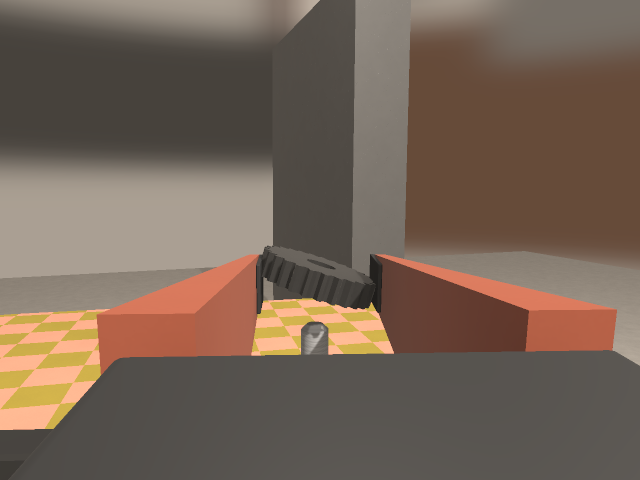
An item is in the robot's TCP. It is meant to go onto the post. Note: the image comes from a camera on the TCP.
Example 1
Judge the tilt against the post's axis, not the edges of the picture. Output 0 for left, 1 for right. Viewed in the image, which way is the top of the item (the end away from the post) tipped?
1
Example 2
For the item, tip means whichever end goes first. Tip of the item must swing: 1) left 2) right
2
